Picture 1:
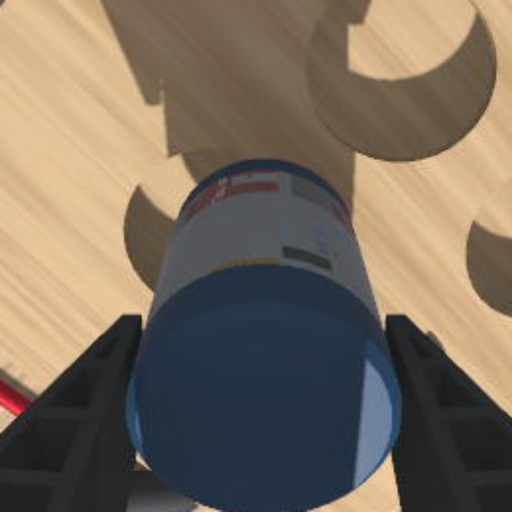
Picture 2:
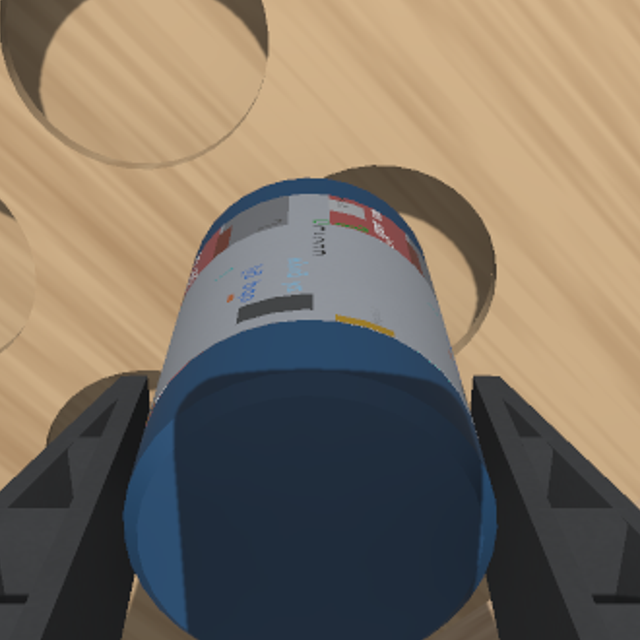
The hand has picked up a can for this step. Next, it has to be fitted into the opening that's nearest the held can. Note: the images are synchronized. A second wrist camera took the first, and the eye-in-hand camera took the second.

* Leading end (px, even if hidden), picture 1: (263, 241)
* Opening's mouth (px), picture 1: (213, 236)
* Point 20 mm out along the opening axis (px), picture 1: (208, 271)
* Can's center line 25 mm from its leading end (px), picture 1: (263, 287)
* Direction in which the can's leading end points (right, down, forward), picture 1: [0.00, -0.41, 0.91]
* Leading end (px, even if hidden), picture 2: (310, 286)
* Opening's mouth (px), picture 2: (375, 280)
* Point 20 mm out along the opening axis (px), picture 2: (383, 327)
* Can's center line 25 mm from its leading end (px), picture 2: (310, 348)
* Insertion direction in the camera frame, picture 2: [0.00, -0.41, 0.91]
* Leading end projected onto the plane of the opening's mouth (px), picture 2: (310, 280)
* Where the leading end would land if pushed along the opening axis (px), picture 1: (263, 236)
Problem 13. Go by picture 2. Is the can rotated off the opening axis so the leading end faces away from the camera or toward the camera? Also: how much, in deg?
0°
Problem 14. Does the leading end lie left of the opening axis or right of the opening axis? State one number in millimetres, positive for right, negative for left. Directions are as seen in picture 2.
-13.0
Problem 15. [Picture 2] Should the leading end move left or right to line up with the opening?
Right
